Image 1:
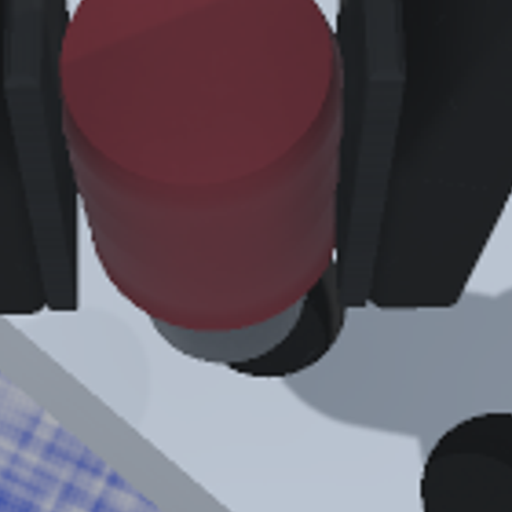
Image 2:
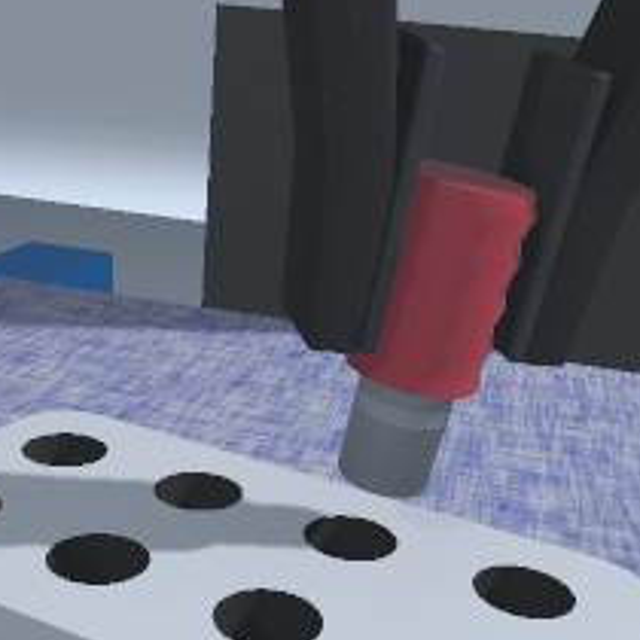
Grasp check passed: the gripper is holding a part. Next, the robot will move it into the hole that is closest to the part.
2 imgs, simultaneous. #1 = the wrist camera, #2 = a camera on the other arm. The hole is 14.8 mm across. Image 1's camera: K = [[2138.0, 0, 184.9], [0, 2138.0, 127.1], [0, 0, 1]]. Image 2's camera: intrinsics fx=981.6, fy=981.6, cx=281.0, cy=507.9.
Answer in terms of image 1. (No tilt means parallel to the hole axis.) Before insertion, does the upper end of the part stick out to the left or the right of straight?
left

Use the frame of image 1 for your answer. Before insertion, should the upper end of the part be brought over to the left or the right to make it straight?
right

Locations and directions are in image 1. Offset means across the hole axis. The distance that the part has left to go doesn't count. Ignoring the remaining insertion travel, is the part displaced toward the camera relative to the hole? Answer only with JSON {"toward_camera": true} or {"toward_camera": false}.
{"toward_camera": true}

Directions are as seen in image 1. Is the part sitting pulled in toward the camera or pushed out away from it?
Pulled in toward the camera, 3 mm.

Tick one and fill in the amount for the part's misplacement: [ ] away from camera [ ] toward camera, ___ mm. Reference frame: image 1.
Toward camera, 3 mm

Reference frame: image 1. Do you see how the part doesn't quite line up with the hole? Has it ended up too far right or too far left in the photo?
It's ended up too far left.

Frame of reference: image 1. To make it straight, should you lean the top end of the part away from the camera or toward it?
toward
